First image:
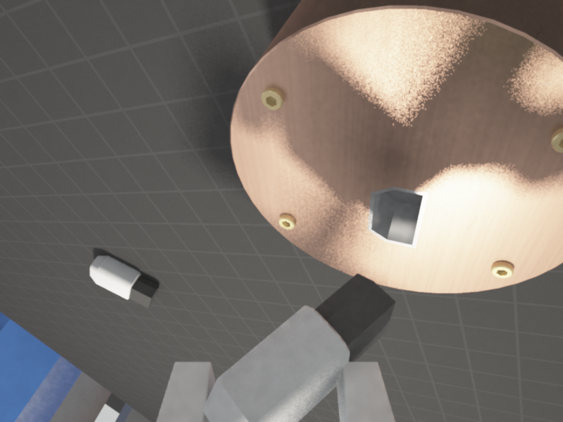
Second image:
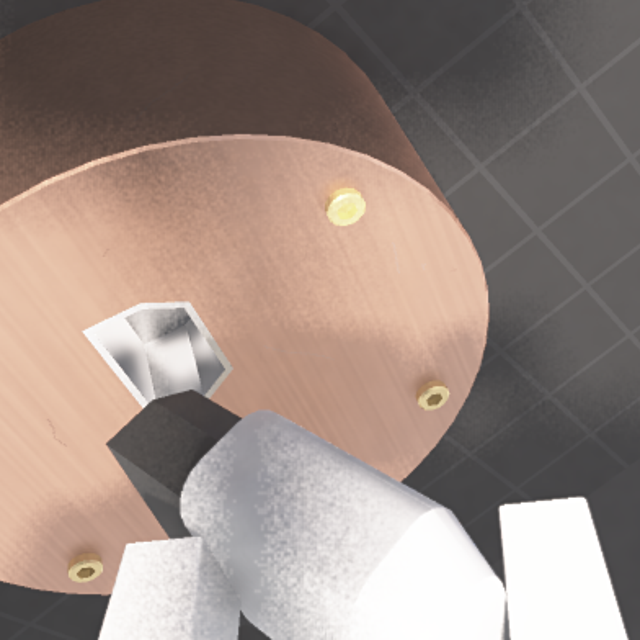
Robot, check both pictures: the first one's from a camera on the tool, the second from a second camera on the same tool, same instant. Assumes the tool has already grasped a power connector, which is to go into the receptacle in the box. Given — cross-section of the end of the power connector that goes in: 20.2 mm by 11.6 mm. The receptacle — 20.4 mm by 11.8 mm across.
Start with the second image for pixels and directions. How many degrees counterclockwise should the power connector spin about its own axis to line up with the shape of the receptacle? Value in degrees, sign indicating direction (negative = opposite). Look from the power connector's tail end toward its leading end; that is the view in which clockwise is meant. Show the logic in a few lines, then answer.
Across its leading end, its midline runs from [142, 499] to [214, 427]
Matched to the receptacle, that would run from [143, 501] to [212, 425]
So it's rolled about 4° clockwise
Answer: 4
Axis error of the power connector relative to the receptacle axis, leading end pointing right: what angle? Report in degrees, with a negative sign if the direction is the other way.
-28
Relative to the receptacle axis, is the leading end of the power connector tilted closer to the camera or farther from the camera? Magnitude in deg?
farther, 14 degrees
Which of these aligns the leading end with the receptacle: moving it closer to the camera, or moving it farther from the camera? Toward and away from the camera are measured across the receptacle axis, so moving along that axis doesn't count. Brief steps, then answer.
The second image: leading end at [178, 462], receptacle at [166, 358]
The first image: leading end at [373, 301], receptacle at [394, 217]
Let g be the gap along the axis, d the offset away from the second image's camera, and s the offset to the right in the second image
s ≈ -1.4 mm
In the second image it looks 12.2 mm out along the axis: 0.72 g + 0.7 d = 12.2
In the first image it looks 21.4 mm out along the axis: 0.75 g - 0.64 d - 0.15 s = 21.4
Solving: g = 23.0 mm, d = -6.2 mm
Answer: farther
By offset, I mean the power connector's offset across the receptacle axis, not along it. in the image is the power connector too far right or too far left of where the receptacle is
too far left
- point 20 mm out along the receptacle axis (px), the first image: [379, 277]
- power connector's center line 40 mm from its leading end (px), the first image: [245, 415]
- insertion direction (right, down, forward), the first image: [0.34, -0.72, 0.60]
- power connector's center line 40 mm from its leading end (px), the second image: [431, 633]
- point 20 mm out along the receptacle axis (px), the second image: [193, 471]
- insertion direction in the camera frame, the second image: [-0.32, -0.56, 0.76]
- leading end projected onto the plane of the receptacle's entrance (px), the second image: [149, 329]
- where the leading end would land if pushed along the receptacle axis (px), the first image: [391, 231]
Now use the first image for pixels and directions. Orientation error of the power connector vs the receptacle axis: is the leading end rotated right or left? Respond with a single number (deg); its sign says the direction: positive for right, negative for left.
31
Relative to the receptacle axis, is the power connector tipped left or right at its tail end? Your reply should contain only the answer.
left
